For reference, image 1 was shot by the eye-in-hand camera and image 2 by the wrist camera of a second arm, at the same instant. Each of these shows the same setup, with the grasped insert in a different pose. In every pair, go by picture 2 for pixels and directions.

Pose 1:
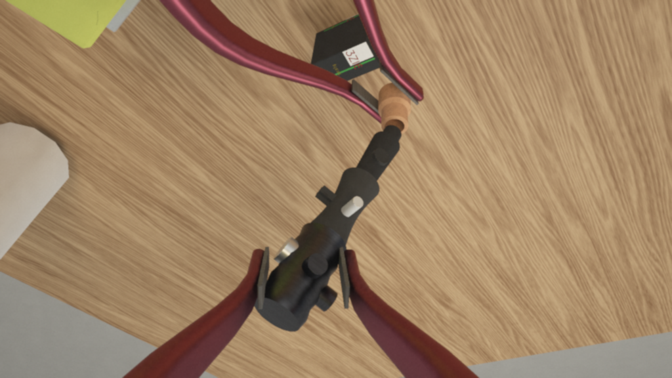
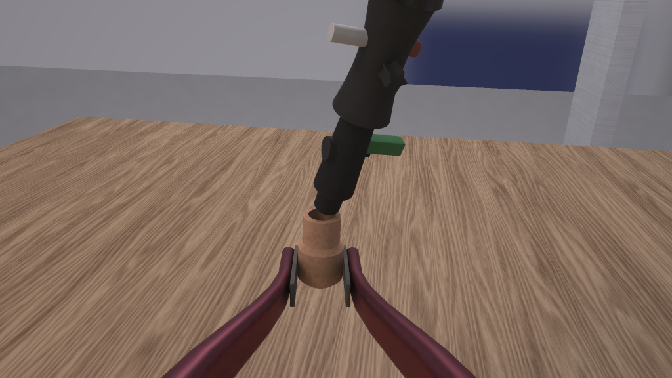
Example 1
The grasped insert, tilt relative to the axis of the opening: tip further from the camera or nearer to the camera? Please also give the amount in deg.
further, 17.5 degrees
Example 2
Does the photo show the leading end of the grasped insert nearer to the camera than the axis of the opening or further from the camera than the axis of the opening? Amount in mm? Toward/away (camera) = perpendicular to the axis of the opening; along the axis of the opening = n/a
further, 0.6 mm
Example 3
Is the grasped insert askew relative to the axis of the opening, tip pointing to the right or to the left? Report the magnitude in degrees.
left, 13.4 degrees
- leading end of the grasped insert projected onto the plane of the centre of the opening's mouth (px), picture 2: [326, 213]

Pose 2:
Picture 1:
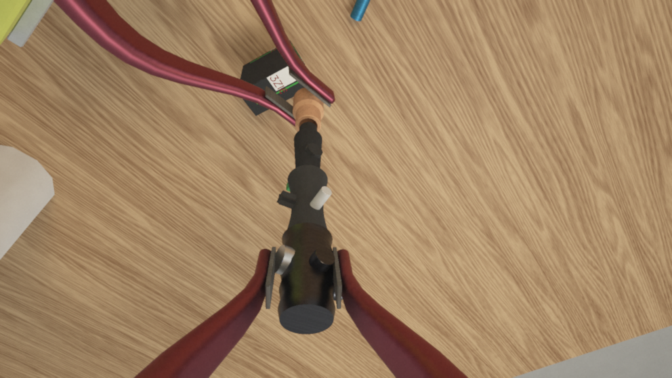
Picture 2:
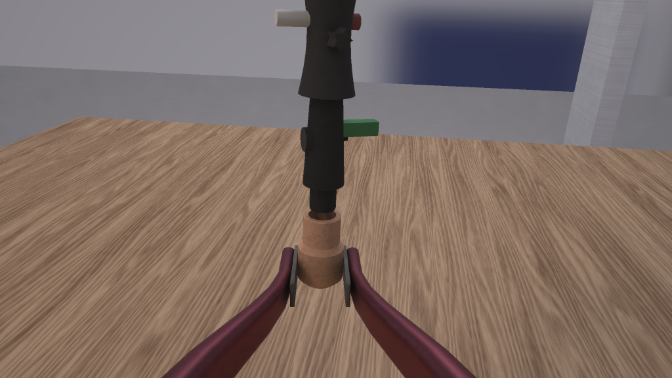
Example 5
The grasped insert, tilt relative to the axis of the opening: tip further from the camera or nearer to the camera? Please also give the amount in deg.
0.0 degrees
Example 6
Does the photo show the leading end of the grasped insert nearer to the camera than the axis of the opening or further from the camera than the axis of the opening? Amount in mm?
0.0 mm
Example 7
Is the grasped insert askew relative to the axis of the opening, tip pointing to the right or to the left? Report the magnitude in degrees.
0.0 degrees
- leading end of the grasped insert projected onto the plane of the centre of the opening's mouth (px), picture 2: [322, 214]

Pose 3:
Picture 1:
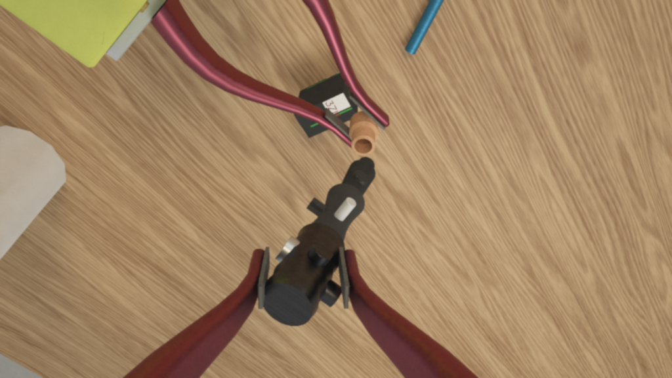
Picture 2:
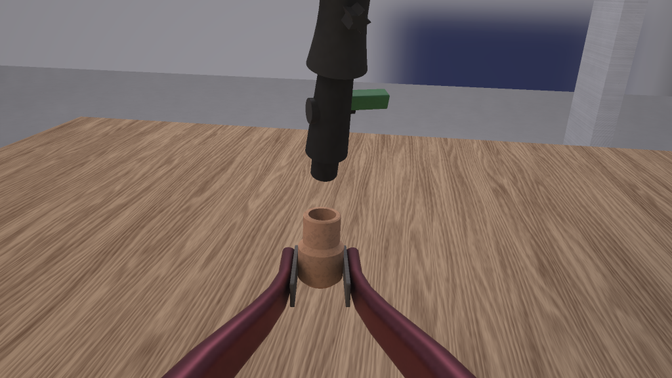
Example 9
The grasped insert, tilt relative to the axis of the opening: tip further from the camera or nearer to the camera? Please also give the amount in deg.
further, 15.9 degrees
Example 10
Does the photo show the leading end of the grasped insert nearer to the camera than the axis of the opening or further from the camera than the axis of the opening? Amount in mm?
further, 2.7 mm
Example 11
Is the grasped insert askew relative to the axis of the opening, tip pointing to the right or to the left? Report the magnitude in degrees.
left, 3.9 degrees
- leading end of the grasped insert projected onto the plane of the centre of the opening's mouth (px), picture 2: [322, 210]

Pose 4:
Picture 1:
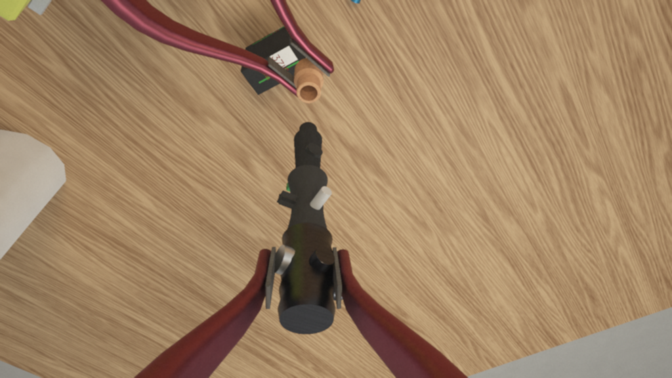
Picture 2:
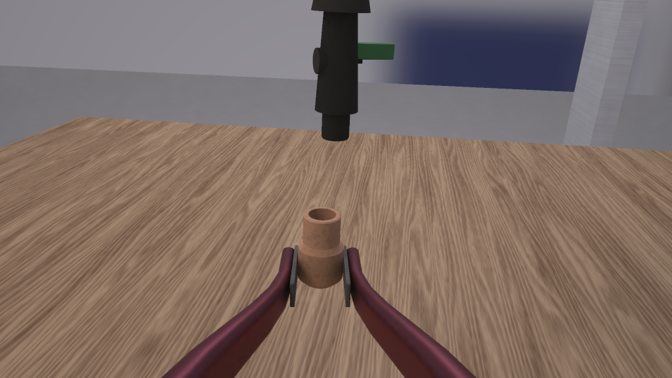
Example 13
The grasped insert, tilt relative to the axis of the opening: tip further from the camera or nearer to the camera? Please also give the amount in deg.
0.0 degrees
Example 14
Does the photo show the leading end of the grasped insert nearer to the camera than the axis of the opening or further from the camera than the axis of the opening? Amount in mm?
further, 2.9 mm
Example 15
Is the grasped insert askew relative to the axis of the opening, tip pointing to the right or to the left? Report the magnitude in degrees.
0.0 degrees
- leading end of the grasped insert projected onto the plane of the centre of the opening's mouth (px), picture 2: [331, 210]

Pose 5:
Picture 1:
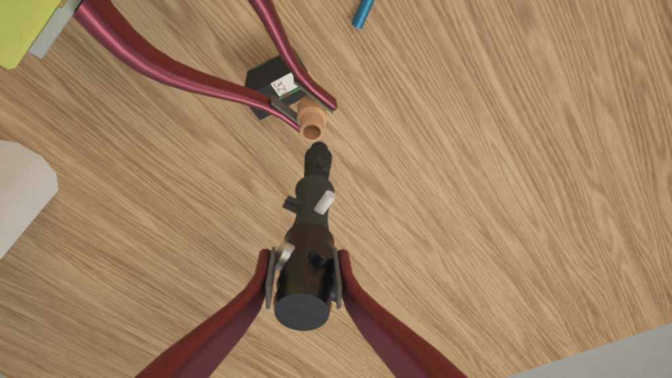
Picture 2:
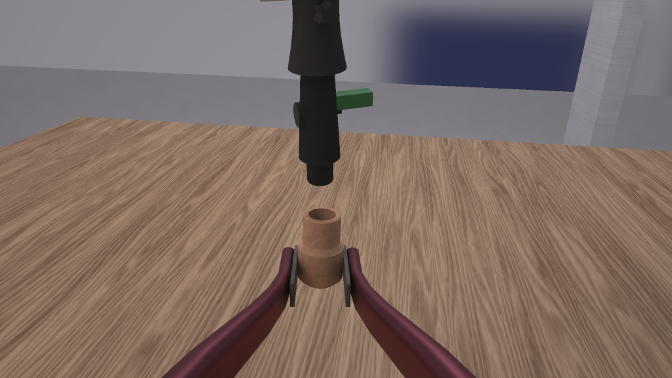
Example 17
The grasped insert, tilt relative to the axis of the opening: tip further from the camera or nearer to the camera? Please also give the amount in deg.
further, 8.5 degrees
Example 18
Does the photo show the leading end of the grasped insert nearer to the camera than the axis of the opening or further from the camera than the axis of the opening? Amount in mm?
further, 4.0 mm
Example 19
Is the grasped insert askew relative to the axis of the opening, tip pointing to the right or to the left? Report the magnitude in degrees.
right, 2.9 degrees
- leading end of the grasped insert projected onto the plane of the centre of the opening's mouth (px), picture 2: [319, 208]

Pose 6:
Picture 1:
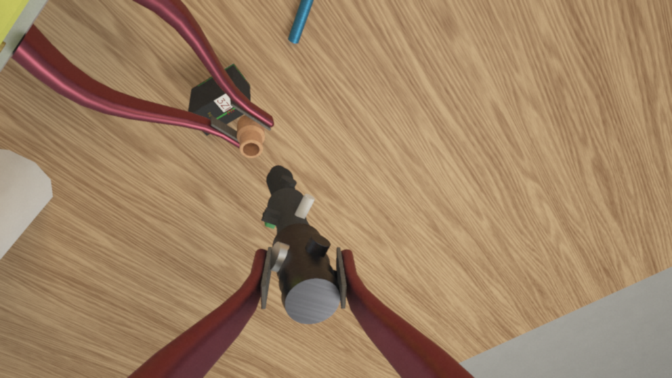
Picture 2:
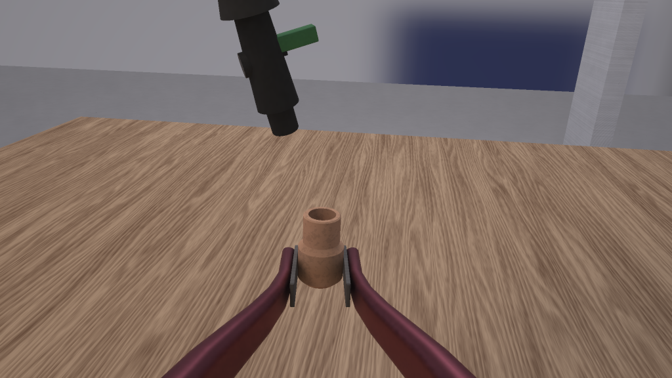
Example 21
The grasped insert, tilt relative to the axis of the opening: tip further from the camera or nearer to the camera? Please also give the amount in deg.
further, 9.3 degrees
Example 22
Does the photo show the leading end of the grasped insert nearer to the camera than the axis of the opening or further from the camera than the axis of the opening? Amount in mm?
further, 6.5 mm
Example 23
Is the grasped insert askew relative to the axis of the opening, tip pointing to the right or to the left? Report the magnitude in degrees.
right, 15.3 degrees
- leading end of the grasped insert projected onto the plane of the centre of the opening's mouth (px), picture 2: [285, 205]
